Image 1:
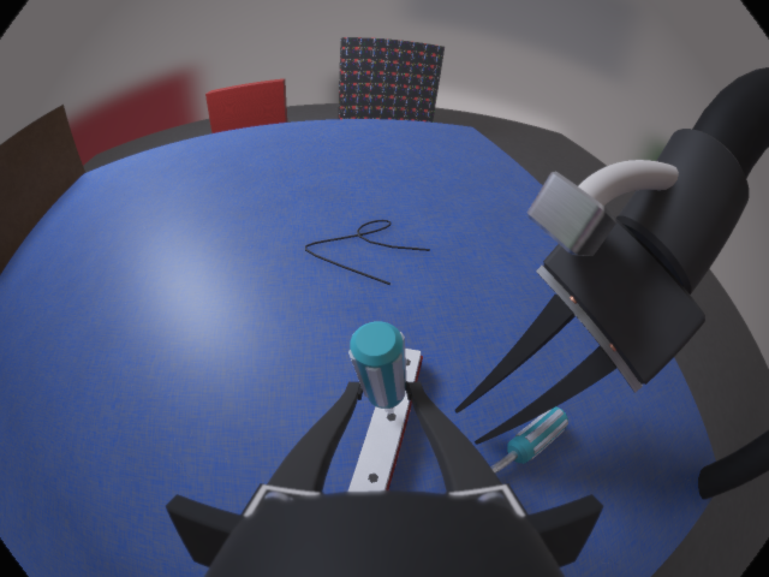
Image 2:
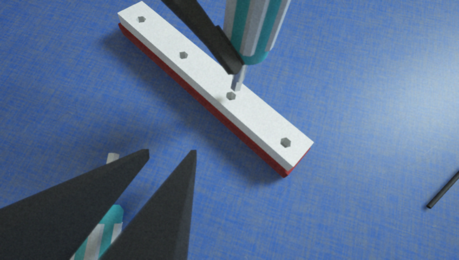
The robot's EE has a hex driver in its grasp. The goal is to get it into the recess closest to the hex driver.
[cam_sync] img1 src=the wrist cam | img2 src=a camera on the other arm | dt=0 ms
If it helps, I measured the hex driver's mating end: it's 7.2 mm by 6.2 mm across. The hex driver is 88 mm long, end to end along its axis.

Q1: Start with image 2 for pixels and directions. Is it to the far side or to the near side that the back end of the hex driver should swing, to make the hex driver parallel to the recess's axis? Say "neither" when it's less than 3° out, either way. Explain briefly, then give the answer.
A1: Tip at [235, 87]
50 mm back along its center line: [252, 17]
If it were straight, that would be at [252, 17]
The difference has a component of 0.1 px to the near side
At about 1.57 px/mm, that's 0.1 / 1.57 = 0.1 mm
Its back end leans asin(0.1 / 50) = 0° that way
=> neither
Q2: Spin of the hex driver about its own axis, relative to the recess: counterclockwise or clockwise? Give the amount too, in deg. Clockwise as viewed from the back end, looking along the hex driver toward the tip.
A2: 0°
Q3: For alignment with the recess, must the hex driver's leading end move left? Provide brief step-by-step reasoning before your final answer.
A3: Tip at [235, 87], recess at [230, 95]
Gap along the axis ≈ 10.1 mm
Pushed straight in, it lands at [233, 96]
Its miss has a component of 2.9 px right
Scale that way ≈ 1.52 px/mm
Offset = 2.9 / 1.52 = 1.9 mm
=> Yes
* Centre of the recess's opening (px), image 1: [391, 416]
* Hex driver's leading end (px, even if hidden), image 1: [389, 409]
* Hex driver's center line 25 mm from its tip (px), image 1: [387, 396]
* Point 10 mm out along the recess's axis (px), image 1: [390, 412]
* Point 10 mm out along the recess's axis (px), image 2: [232, 86]
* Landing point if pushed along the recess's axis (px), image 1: [390, 414]
